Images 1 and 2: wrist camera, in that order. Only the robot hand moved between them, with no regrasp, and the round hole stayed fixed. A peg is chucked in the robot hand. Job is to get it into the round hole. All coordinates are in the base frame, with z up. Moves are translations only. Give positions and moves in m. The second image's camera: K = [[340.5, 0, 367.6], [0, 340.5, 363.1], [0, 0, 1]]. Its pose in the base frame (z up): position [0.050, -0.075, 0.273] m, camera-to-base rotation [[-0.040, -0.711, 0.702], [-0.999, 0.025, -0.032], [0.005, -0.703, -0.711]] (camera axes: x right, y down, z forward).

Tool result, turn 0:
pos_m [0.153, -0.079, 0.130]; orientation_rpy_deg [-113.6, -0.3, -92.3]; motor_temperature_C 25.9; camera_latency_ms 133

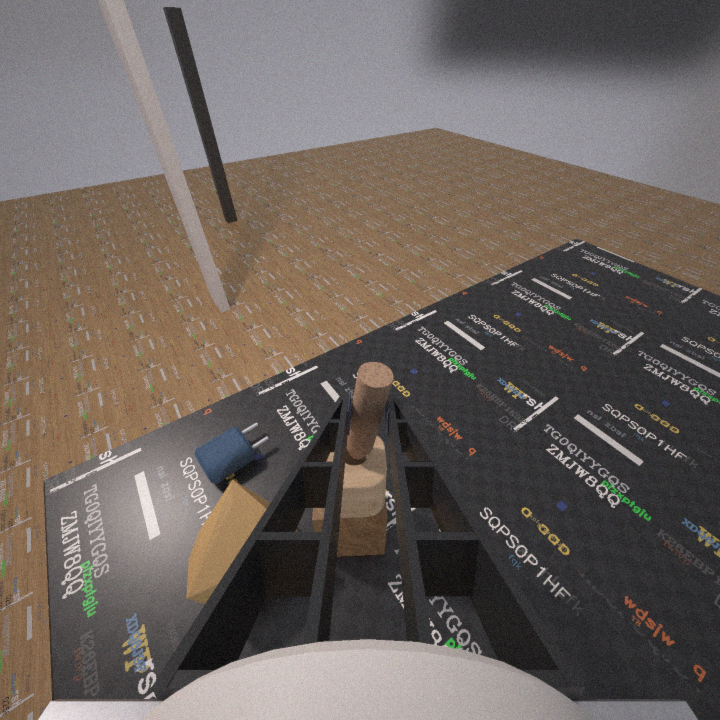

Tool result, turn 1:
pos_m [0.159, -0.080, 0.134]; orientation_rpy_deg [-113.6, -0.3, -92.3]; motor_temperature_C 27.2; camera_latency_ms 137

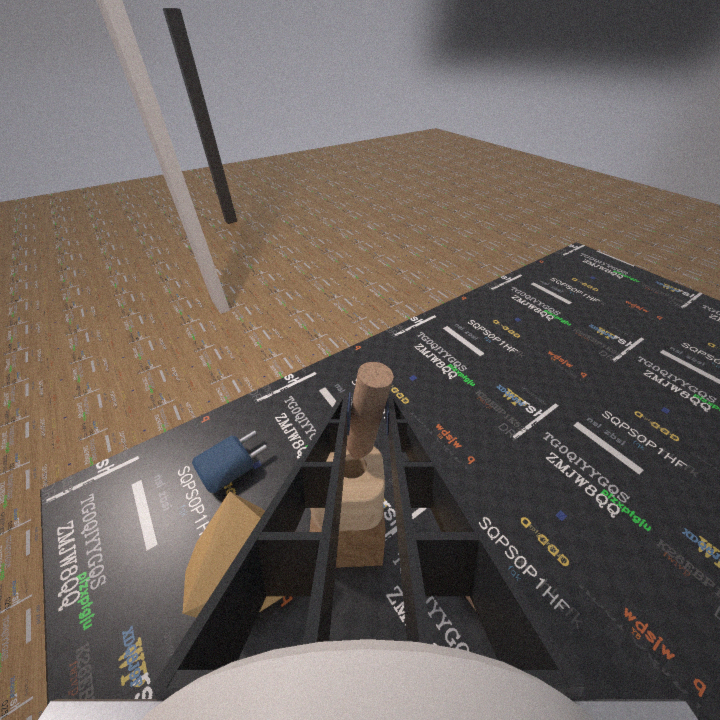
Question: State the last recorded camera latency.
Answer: 137 ms
